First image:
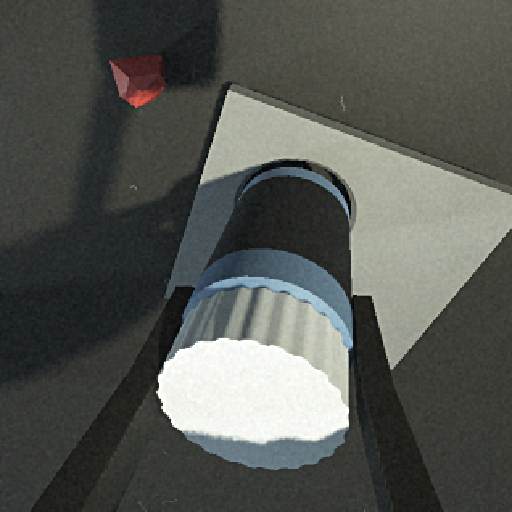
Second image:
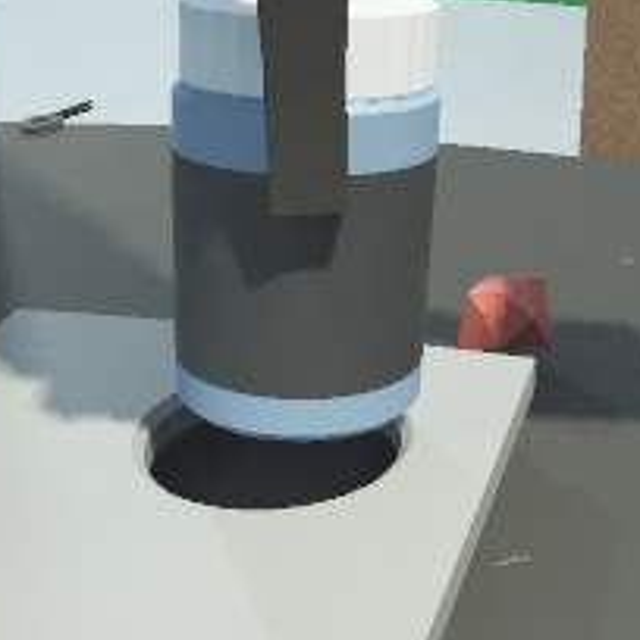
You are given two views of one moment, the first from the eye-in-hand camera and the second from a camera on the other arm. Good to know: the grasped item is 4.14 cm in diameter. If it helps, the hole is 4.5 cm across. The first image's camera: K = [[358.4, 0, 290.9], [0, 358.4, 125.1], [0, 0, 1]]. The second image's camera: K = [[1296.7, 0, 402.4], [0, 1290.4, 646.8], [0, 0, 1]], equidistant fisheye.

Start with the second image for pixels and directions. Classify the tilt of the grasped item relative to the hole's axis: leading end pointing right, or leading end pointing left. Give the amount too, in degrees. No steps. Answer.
Left, 4 degrees
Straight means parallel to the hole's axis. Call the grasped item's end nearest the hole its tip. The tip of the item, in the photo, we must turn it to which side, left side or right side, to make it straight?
right
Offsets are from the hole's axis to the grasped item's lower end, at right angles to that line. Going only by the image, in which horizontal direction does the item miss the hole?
Rightward
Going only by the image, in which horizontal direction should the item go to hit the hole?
Leftward
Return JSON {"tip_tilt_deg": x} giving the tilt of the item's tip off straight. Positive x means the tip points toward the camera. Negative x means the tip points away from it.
{"tip_tilt_deg": 3}
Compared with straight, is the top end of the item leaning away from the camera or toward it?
Away
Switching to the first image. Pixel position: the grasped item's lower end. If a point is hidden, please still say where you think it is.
(293, 214)
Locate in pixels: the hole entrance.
(294, 211)
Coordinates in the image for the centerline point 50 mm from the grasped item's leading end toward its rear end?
(267, 334)
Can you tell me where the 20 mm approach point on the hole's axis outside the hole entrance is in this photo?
(290, 248)
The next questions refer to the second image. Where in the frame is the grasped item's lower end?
(297, 391)
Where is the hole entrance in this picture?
(271, 432)
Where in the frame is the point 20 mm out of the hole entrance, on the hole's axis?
(264, 329)
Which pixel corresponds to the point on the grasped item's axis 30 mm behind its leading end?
(302, 224)
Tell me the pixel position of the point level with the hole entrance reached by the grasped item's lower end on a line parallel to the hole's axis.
(299, 430)
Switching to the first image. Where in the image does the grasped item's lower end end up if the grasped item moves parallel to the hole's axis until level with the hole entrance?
(294, 201)
